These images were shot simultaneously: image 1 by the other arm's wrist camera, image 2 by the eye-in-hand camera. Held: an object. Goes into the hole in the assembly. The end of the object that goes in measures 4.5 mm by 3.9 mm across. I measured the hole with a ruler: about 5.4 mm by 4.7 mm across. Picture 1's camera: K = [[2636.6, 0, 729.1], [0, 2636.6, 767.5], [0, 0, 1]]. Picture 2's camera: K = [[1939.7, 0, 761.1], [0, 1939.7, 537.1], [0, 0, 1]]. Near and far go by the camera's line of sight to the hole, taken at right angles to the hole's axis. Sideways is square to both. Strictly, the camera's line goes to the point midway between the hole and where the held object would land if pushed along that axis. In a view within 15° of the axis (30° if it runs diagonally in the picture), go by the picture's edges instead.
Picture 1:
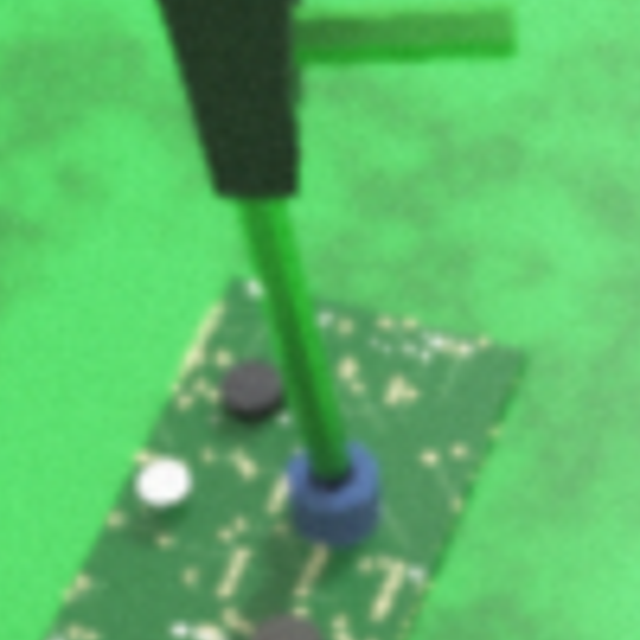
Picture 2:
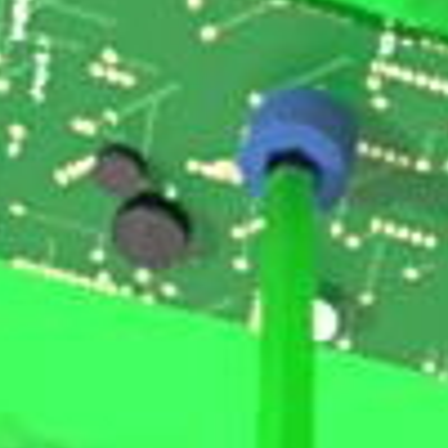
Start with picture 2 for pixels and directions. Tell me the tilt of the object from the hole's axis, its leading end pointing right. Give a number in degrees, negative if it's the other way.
-8
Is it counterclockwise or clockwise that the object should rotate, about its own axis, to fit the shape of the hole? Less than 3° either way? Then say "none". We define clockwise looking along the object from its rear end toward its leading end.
Clockwise
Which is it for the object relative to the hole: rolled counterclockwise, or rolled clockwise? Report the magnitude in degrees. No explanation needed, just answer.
Counterclockwise, 20°
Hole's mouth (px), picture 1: (331, 473)
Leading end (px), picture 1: (329, 461)
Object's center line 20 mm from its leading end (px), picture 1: (300, 355)
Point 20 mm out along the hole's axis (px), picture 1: (310, 342)
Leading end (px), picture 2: (289, 185)
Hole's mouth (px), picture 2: (293, 173)
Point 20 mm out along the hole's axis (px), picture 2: (251, 311)
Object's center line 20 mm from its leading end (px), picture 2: (288, 331)
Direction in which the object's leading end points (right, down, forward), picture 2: [-0.17, -0.68, 0.71]
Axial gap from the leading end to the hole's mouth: 1.9 mm
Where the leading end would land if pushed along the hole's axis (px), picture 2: (293, 173)
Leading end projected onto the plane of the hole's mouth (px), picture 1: (331, 473)
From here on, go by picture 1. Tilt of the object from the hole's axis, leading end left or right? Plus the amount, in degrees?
Right, 3°
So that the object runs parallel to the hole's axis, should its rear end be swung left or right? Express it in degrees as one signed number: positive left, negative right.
-3
